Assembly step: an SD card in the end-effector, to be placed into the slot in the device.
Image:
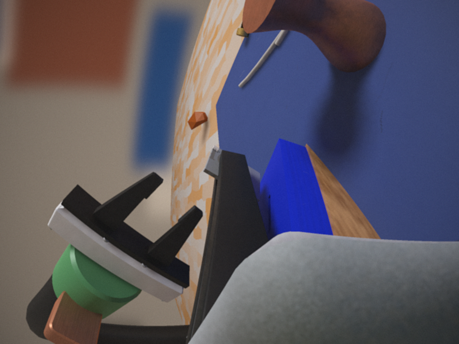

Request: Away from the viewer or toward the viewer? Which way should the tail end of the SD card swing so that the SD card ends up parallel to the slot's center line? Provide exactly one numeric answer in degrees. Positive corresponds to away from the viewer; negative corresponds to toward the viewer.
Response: 12
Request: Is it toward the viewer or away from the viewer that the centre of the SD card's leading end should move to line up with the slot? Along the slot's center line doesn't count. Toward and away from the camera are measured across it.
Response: toward
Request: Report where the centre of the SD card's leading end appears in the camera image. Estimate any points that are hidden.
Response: (259, 187)
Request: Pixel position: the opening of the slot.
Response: (269, 212)
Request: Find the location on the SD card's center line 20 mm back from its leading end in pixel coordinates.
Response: (228, 168)
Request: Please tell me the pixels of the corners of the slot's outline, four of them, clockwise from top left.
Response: (270, 193), (270, 229), (268, 233), (268, 197)
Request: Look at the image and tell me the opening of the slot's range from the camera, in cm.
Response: 11.1 cm
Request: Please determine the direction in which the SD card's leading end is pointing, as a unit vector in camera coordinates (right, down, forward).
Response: [0.84, 0.50, 0.22]
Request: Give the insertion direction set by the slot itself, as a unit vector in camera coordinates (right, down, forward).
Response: [0.96, 0.28, 0.04]
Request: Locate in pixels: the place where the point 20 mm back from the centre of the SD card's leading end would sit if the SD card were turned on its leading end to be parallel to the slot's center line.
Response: (224, 177)
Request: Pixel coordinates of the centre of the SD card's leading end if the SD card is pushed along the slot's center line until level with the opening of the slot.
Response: (269, 189)
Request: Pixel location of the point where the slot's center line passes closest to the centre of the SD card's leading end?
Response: (258, 209)
